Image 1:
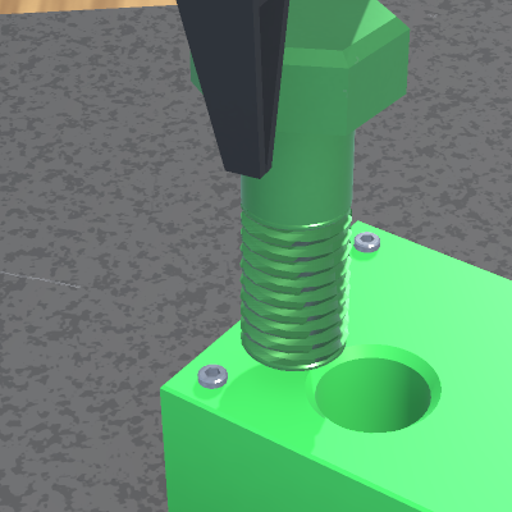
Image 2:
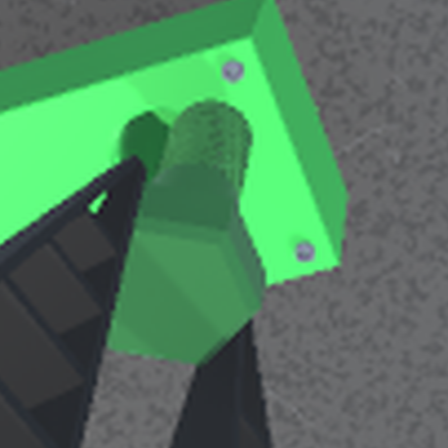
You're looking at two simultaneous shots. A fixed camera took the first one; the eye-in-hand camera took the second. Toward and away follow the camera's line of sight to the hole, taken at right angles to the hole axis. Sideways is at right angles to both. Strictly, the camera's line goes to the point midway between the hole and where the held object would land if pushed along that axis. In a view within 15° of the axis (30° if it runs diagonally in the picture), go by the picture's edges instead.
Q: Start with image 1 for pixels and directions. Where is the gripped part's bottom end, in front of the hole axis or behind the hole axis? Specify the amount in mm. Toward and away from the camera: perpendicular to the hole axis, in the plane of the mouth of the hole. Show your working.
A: Image 1: tip at (294, 341), hole at (373, 387)
Image 2: tip at (212, 135), hole at (158, 152)
Let g be the gap along the axis, d the offset away from image 1's camera, and s the offset to the right in image 1
s ≈ -11.7 mm
In image 1 it looks 6.3 mm out along the axis: 0.76 g + 0.65 d + 0.02 s = 6.3
In image 2 it looks 7.9 mm across the axis (right is positive): 0.98 d - 0.21 s = 7.9
Solving: g = 3.8 mm, d = 5.6 mm
Answer: 5.6 mm behind
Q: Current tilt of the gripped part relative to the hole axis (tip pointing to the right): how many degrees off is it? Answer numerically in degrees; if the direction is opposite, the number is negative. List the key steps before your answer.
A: Tip at (294, 341)
50 mm back along its center line: (299, 32)
If it were straight, that would be at (292, 40)
The difference has a component of 6.2 px to the right
At about 7.71 px/mm, that's 6.2 / 7.71 = 0.8 mm
Its rear end leans asin(0.8 / 50) = 1° that way, so its tip points to the left
Answer: -1
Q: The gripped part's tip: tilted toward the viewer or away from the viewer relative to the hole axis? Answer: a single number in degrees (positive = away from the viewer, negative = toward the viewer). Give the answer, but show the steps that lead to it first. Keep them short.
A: If it were straight, the gripped part would be seen about 51° from end-on
It's seen about 54° from end-on
Its rear end leans 54 - 51 = 3° away from the viewer, so its tip points toward the viewer
Answer: -3
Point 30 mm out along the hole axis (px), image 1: (378, 217)
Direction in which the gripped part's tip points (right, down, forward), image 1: [-0.04, 0.83, 0.55]
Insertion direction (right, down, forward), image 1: [-0.03, 0.81, 0.59]
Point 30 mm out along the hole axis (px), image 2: (122, 228)
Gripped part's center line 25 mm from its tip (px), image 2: (193, 202)
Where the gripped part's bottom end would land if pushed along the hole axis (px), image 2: (216, 127)
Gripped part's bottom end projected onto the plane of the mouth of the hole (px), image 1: (294, 361)
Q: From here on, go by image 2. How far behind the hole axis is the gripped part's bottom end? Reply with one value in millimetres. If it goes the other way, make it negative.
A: -10.0
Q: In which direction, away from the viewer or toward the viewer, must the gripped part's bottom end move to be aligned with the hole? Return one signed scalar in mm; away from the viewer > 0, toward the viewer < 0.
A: 10.0
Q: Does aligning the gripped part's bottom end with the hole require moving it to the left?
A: Yes
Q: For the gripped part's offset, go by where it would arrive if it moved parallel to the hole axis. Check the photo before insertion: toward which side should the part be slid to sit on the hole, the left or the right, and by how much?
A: The left, 8.3 mm
